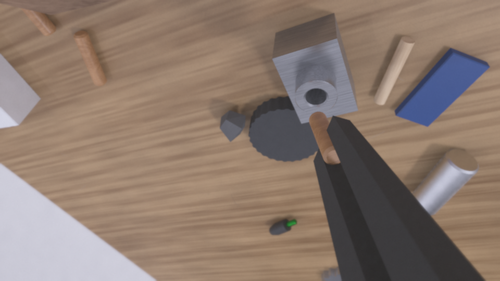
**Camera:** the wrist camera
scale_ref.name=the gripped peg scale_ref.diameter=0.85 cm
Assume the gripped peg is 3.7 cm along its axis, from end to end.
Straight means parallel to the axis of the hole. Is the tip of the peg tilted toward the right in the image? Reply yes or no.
no
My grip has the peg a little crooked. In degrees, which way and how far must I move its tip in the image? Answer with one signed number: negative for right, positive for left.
-9°
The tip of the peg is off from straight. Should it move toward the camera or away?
toward
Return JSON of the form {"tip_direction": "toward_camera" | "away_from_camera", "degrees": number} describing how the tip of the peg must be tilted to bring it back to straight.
{"tip_direction": "toward_camera", "degrees": 19}
